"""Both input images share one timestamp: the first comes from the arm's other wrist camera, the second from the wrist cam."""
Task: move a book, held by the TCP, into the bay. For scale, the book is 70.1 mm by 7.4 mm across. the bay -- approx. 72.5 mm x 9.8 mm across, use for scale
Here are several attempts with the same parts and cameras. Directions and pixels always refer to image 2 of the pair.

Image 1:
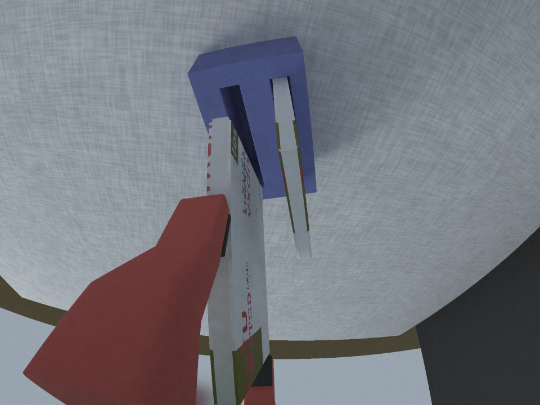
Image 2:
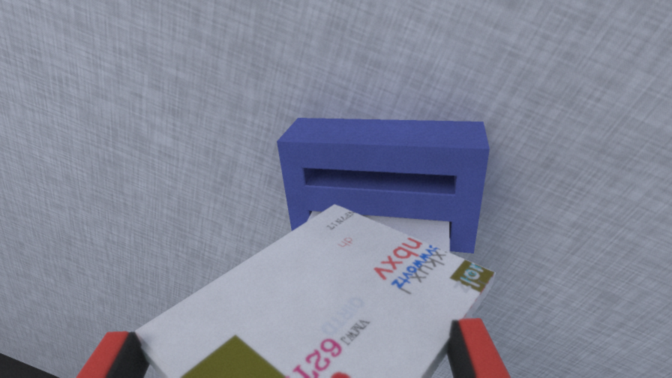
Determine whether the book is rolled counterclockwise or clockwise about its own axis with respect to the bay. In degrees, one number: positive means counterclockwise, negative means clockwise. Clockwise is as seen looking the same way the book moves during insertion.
-2
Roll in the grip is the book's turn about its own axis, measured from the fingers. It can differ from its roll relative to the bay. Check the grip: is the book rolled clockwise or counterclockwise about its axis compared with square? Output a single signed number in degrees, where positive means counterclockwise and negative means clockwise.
-1

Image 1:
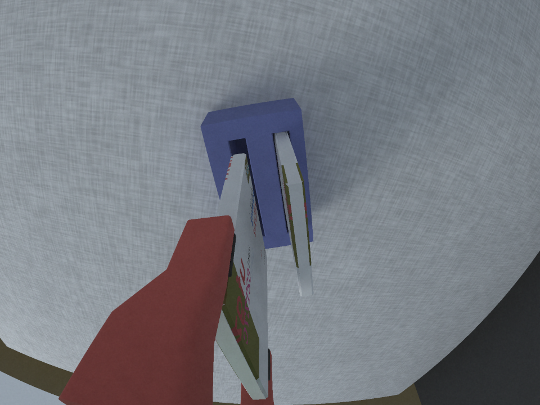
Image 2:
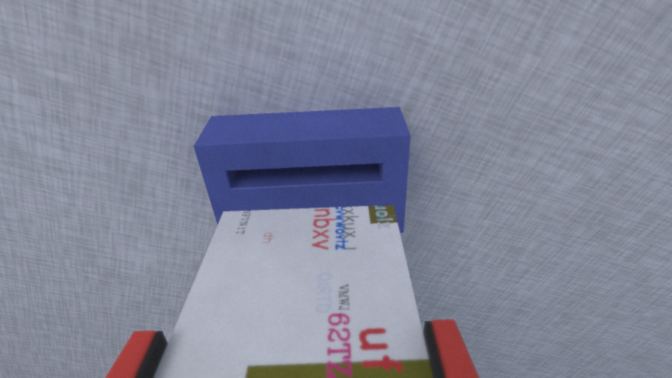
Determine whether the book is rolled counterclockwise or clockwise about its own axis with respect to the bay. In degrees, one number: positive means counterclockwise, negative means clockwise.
0
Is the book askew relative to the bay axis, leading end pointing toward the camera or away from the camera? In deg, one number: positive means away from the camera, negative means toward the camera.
3
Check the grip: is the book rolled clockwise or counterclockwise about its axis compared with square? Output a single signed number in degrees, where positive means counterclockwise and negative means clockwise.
0

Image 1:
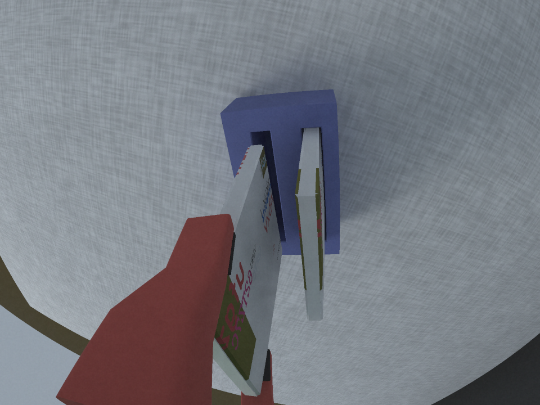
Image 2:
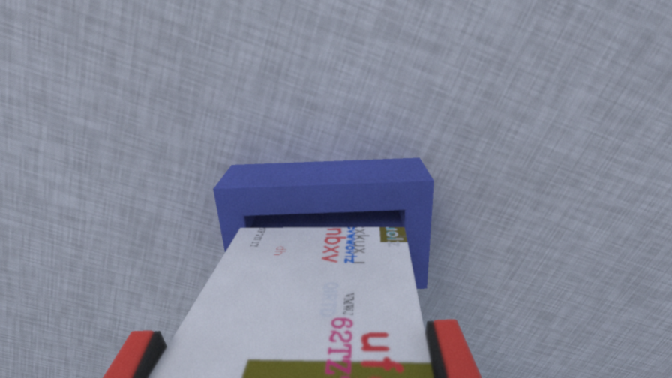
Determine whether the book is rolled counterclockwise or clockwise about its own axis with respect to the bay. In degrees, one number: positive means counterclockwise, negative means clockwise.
0
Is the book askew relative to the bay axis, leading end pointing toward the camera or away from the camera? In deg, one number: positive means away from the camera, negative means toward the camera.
-1
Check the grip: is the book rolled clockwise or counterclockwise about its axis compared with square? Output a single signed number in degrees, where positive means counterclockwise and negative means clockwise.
0

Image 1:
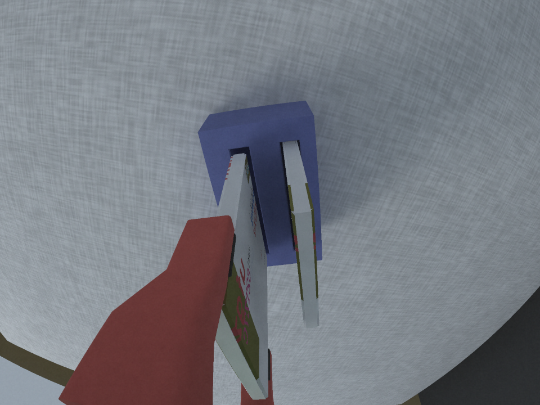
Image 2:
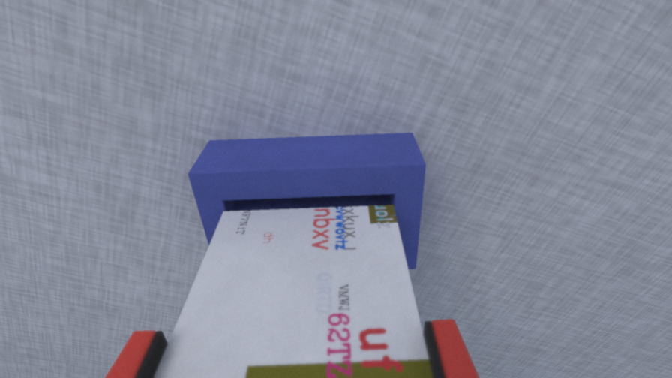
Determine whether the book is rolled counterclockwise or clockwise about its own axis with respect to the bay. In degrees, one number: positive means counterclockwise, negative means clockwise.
0
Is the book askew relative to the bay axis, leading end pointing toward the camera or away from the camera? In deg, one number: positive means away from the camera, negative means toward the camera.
0
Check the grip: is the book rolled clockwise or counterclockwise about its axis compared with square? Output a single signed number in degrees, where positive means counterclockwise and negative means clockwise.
0
